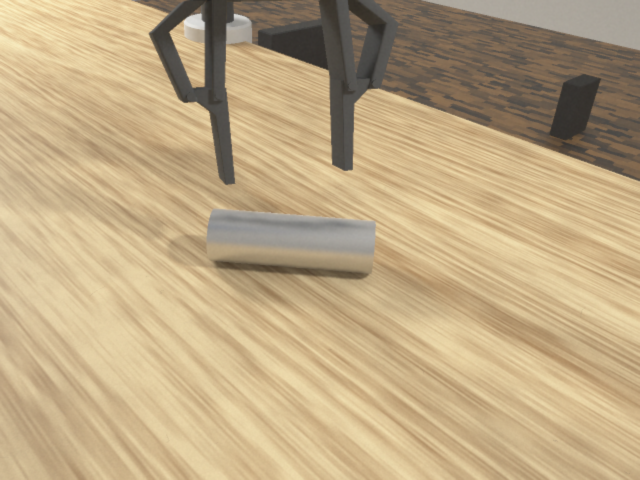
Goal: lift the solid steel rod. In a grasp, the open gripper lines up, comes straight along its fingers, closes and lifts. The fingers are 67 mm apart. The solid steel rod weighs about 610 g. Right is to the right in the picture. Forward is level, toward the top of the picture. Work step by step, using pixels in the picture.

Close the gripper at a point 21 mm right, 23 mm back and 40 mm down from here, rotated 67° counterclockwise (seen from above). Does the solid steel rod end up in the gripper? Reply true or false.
Open fingertips: [314, 283] and [322, 222]
Their height above the table: 11 mm
Way in: clear.
The fingers overlap it by 25 mm from their tips.
Width at the pads: 31 mm
Once gripped, the pads press on it head-on.
Weight: about 610 g
Center of mass: [292, 240]
The pads can hold that.
Answer: true
